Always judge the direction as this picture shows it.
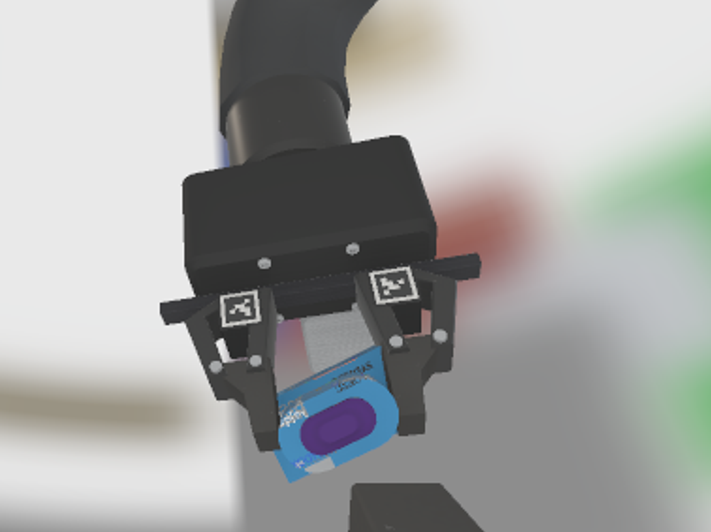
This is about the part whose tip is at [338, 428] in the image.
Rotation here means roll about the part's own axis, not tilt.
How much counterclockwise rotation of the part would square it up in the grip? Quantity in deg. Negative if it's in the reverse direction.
-19
